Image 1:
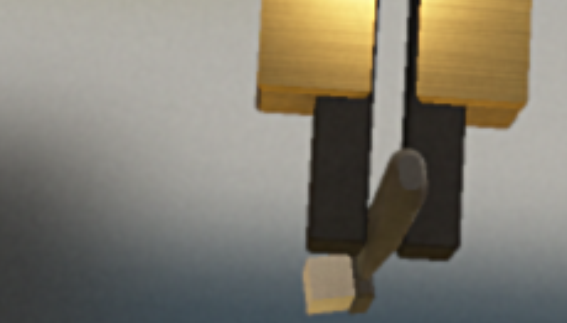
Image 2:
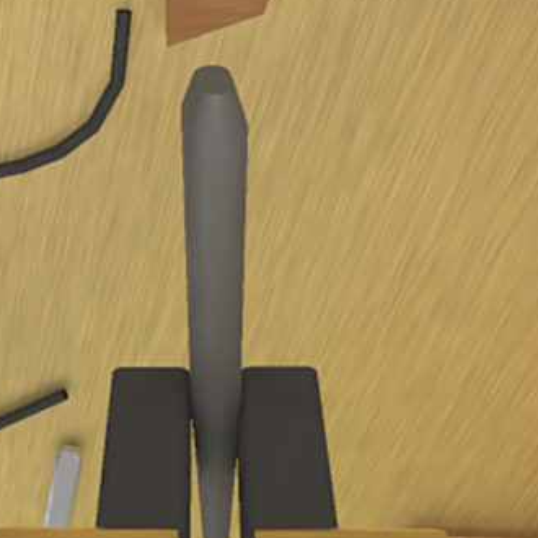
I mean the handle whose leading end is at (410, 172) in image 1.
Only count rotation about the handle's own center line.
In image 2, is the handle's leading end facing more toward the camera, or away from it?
toward
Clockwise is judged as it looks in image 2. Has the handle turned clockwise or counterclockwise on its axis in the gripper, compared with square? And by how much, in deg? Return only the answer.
counterclockwise, 10°
